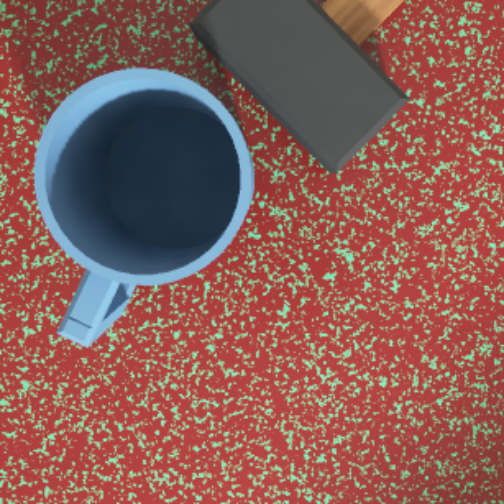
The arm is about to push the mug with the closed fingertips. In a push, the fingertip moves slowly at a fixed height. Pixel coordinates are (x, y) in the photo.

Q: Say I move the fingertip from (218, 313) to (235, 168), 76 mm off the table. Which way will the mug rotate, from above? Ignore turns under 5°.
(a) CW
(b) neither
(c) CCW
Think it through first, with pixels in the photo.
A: In the photo, it goes mostly up.
The center of mass is at (157, 192). Projected to the push's height, it's at (146, 194).
The push's line passes right of the center of mass.
Pushing up, right of the center of mass, turns it counterclockwise.
Answer: c
